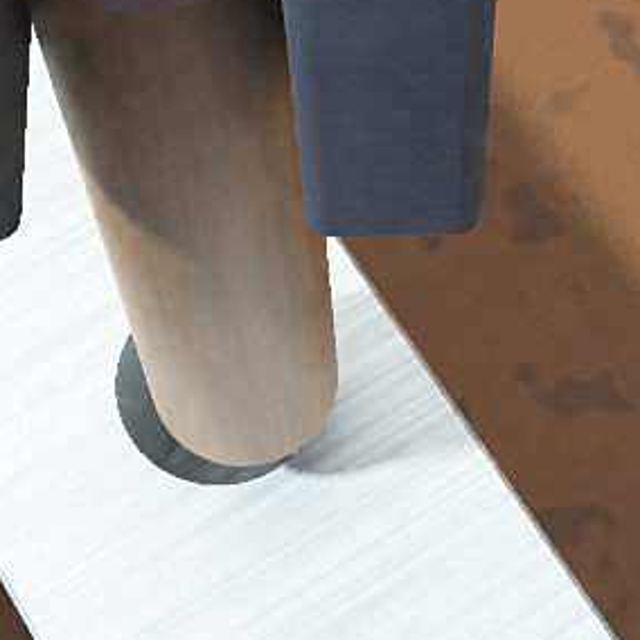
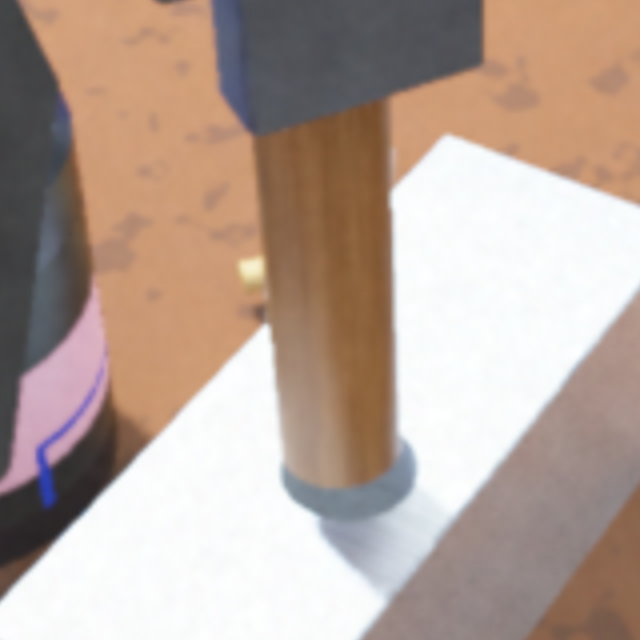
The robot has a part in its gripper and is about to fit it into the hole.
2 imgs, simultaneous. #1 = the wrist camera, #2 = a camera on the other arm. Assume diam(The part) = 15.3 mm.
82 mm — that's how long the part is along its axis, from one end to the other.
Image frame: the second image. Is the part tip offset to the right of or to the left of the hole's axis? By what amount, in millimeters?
left, 1 mm
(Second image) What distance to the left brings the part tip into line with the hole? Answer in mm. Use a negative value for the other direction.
-1
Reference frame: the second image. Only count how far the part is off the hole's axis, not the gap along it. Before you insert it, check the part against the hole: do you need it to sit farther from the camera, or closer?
Farther
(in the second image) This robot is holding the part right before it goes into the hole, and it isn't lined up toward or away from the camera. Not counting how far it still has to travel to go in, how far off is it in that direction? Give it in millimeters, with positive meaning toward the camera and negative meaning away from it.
+3 mm
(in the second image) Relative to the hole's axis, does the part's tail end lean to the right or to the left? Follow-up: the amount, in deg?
0°
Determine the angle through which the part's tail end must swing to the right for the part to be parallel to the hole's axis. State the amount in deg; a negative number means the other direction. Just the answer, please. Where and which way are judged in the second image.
0
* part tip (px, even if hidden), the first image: (245, 382)
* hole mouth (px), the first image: (219, 382)
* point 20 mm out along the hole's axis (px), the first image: (200, 299)
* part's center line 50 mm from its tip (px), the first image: (193, 128)
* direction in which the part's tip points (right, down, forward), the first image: [0.09, 0.45, 0.89]
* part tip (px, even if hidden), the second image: (340, 453)
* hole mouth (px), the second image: (349, 468)
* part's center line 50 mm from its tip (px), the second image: (322, 137)
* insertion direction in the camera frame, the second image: [-0.01, 0.74, 0.67]
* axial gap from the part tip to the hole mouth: 6 mm
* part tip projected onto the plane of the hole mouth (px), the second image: (342, 487)
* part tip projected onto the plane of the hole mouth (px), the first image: (250, 405)
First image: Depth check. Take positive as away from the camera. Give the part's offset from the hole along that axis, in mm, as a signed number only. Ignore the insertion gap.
-3
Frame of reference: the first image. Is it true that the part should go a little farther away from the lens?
Yes
